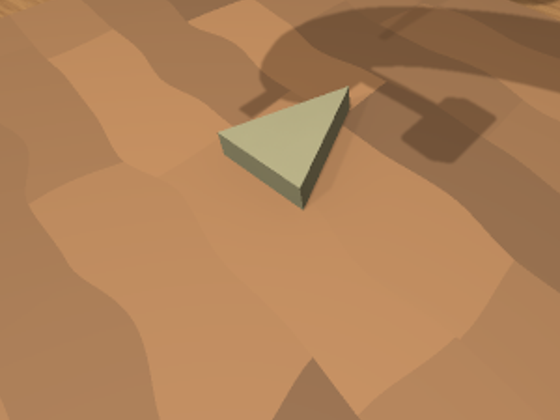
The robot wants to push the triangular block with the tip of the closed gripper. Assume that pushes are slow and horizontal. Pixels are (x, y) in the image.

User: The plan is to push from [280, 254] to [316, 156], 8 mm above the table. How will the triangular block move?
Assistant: It slides, and turns counterclockwise by about 40° (seen from above).
